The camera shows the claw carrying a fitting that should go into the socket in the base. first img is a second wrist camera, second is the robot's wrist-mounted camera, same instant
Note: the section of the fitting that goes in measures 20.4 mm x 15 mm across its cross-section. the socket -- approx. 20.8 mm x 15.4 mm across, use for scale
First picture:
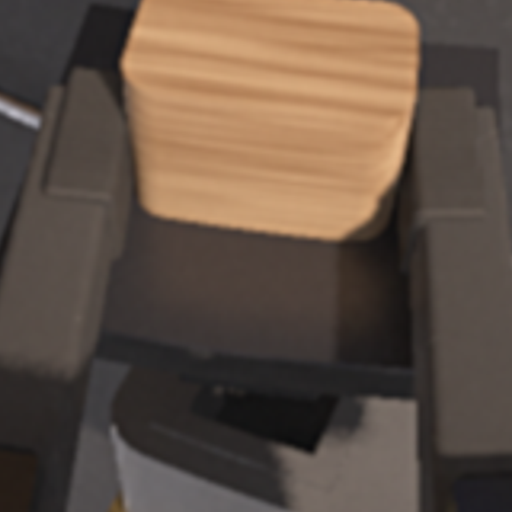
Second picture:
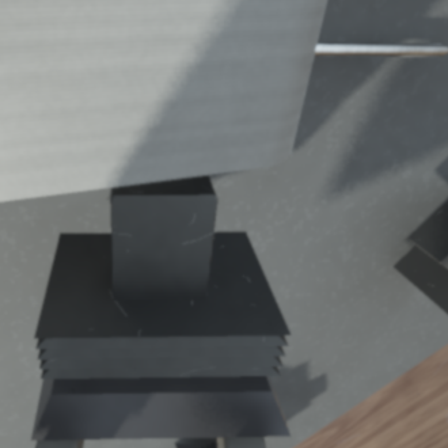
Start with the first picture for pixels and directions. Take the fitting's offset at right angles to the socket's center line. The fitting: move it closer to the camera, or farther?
Closer

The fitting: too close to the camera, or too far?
Too far

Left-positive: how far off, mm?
2.9 mm

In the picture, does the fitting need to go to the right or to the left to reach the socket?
It needs to go to the right.

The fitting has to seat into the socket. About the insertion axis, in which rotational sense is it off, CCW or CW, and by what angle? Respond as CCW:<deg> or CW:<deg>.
CCW:13.9

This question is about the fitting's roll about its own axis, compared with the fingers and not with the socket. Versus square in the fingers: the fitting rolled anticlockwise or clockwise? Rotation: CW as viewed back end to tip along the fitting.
clockwise

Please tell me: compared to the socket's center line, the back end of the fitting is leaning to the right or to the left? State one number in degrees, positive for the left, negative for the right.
0.5

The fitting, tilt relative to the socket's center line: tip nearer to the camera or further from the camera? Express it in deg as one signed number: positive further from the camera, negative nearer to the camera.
2.6
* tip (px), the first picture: [255, 351]
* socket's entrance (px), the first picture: [269, 396]
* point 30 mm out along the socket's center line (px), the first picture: [280, 305]
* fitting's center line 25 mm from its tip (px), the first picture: [260, 273]
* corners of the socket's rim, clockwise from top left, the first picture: [227, 337], [349, 378], [314, 457], [187, 411]
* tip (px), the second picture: [161, 177]
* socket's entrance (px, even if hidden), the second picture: [148, 138]
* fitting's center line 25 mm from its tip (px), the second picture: [157, 272]
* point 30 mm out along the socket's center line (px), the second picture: [144, 261]
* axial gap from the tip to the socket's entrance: 10.0 mm
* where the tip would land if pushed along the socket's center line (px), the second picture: [164, 132]
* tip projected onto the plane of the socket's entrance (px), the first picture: [252, 378]

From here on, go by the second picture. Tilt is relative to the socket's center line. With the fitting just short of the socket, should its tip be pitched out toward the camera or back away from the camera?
Out toward the camera

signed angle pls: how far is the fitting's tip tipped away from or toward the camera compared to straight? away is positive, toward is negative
+2.6°

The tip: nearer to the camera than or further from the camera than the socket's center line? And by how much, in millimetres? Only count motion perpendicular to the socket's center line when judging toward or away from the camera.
3.0 mm further
